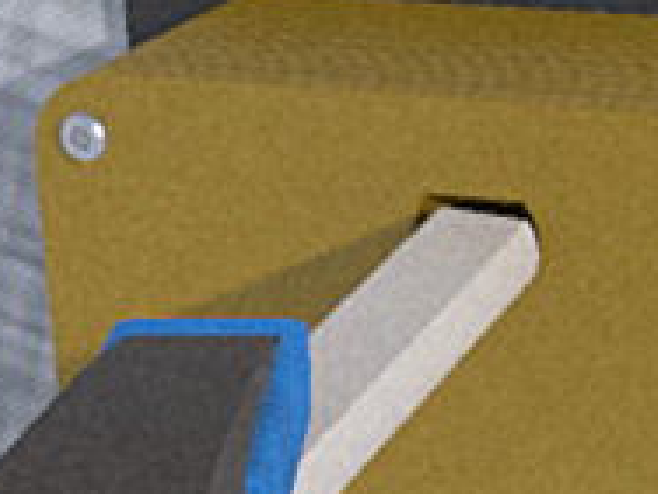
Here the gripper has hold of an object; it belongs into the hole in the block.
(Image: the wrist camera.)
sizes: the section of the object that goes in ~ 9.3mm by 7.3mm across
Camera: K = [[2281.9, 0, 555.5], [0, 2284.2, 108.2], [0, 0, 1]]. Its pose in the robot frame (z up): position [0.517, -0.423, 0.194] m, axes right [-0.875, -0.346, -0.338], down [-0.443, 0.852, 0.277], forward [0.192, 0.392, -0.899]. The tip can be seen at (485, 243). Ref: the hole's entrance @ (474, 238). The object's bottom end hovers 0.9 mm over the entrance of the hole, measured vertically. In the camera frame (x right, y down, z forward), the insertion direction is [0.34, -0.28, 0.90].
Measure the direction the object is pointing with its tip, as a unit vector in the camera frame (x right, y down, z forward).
[0.40, -0.40, 0.82]
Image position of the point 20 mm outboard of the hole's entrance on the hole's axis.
(372, 329)
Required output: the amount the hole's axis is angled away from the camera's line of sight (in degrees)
30°
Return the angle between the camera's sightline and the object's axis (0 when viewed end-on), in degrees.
38°
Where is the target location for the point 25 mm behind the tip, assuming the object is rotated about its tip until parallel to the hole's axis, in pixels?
(355, 361)
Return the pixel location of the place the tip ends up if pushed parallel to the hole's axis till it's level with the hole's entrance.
(489, 240)
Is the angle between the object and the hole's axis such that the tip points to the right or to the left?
right
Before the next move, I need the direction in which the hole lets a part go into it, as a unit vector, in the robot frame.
[0.00, 0.00, -1.00]
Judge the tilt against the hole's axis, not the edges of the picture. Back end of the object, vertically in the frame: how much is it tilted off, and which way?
8°, down
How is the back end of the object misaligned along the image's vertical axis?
Tilted down
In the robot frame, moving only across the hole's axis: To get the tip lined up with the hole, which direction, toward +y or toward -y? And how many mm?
+y, 0.5 mm
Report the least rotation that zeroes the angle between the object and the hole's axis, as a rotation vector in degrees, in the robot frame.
[9, -1, 0]
